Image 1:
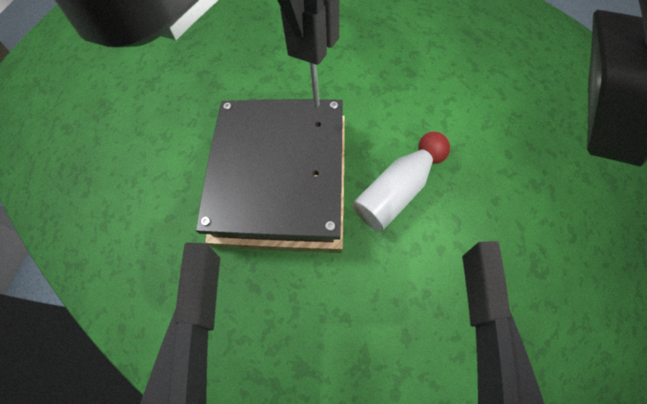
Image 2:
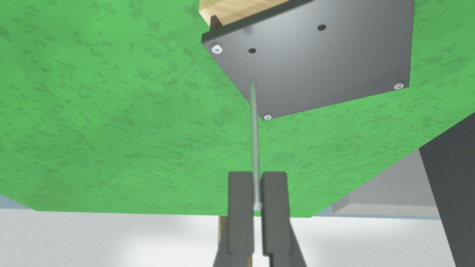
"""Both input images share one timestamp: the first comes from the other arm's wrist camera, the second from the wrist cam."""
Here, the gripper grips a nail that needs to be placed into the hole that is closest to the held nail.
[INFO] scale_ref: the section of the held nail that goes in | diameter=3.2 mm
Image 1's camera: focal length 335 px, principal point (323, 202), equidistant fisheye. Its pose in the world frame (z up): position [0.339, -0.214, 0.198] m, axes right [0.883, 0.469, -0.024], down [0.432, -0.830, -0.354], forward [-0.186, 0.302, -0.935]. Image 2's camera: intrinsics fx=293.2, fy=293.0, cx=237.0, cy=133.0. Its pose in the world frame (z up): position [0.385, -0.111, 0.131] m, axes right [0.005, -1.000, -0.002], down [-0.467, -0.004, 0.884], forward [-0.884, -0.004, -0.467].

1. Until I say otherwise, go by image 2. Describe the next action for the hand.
It's lined up and straight, so guide it straight in.

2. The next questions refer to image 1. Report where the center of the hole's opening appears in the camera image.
(318, 124)

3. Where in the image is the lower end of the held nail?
(316, 109)

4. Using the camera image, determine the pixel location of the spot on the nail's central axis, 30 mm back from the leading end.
(313, 73)

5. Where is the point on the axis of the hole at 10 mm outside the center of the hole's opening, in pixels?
(317, 114)

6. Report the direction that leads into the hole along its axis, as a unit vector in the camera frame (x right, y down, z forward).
[0.02, 0.35, 0.93]

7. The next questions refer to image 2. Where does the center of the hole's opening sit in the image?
(252, 50)

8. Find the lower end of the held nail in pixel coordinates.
(253, 75)

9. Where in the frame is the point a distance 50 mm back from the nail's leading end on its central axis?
(256, 183)

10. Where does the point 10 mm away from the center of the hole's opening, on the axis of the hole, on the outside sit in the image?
(252, 67)

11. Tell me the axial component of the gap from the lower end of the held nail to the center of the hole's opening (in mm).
14.8 mm

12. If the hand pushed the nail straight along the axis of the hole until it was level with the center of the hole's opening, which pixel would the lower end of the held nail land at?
(252, 50)

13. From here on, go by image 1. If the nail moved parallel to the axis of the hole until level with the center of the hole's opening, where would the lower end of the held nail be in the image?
(317, 124)

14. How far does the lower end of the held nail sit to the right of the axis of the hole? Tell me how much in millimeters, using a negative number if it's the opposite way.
-0.1
